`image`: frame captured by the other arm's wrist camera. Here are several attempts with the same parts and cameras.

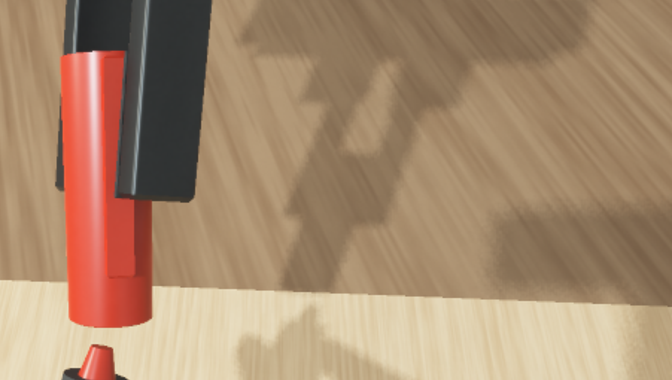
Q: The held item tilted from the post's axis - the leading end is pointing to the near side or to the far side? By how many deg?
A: far side, 6°
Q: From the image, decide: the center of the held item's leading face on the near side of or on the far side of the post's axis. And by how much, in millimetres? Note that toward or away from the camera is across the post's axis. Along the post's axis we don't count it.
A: far side, 11.2 mm
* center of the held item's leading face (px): (110, 317)
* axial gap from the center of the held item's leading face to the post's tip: 4.5 mm

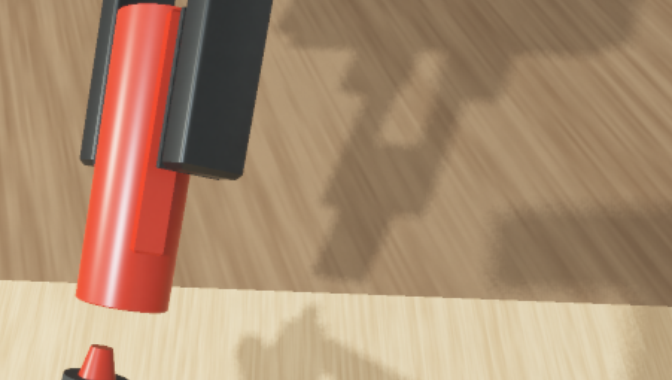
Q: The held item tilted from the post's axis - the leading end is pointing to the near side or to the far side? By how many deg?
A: 0°
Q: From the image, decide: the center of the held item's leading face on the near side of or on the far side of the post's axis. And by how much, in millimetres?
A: near side, 3.5 mm
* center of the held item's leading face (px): (121, 304)
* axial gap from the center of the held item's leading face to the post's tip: 9.4 mm

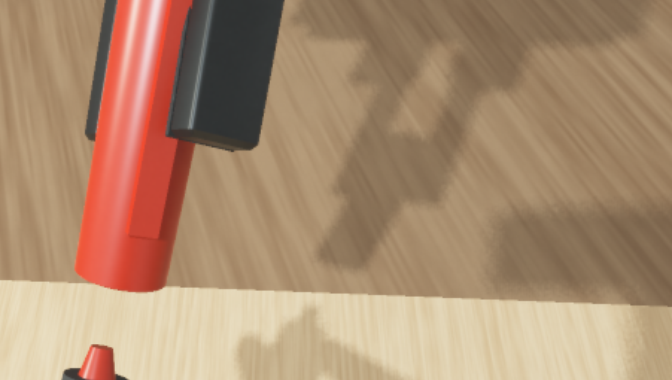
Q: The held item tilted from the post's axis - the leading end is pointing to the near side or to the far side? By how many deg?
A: far side, 12°
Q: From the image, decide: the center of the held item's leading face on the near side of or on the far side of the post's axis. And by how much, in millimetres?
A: near side, 2.1 mm
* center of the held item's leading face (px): (120, 276)
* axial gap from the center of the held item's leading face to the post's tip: 14.4 mm

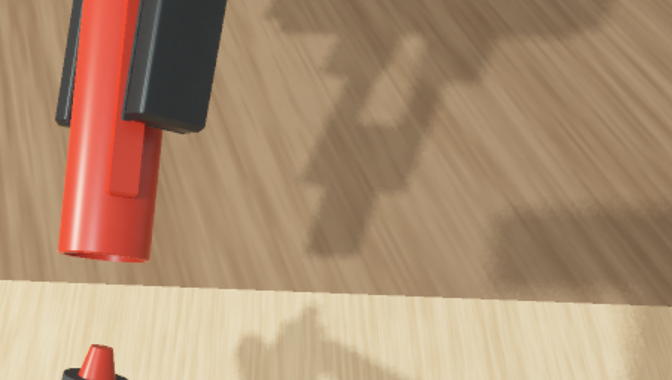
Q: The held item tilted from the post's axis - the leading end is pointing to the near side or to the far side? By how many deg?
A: near side, 8°
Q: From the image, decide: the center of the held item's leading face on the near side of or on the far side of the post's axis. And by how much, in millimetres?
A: near side, 1.4 mm
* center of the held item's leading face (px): (103, 257)
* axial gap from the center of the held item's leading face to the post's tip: 17.5 mm

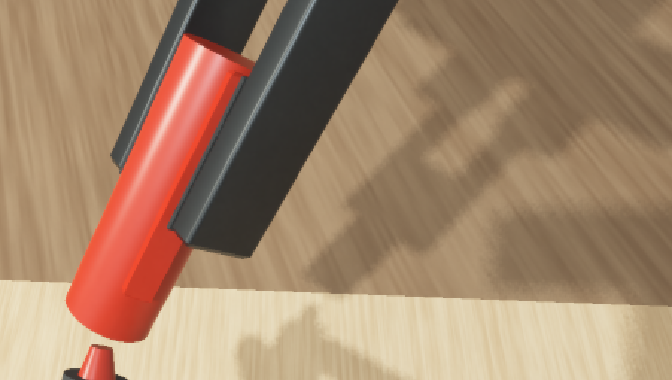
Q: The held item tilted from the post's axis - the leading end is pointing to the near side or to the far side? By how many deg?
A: far side, 20°
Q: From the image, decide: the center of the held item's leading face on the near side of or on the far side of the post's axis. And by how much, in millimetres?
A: 0.0 mm
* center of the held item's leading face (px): (106, 315)
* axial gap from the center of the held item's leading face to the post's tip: 6.4 mm

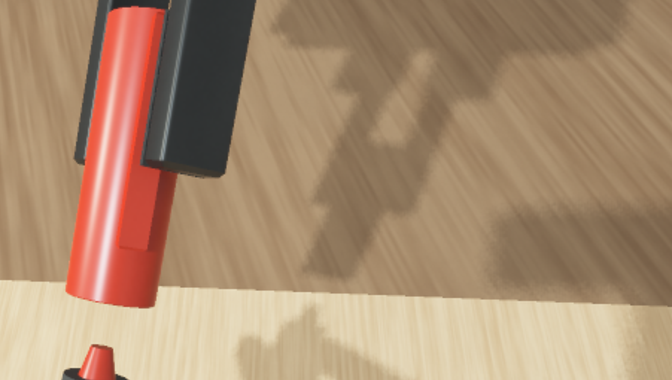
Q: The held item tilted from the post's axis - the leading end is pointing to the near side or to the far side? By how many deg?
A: 0°
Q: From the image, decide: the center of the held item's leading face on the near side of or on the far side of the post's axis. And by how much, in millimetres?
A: 0.0 mm
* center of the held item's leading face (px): (109, 299)
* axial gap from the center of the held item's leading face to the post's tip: 9.6 mm

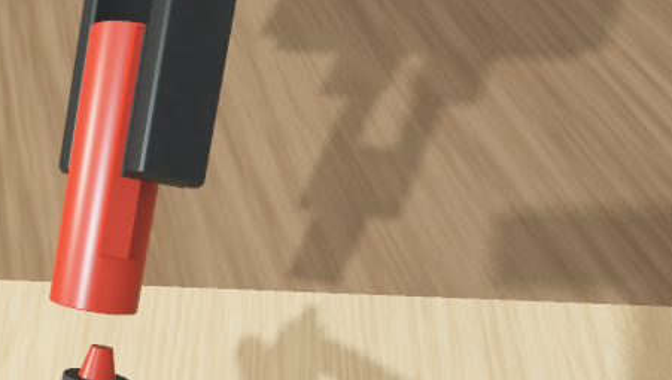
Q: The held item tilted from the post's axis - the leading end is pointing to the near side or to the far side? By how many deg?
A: 0°
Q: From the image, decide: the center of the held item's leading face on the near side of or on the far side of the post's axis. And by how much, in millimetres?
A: far side, 2.4 mm
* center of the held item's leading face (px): (93, 306)
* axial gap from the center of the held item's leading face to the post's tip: 7.4 mm
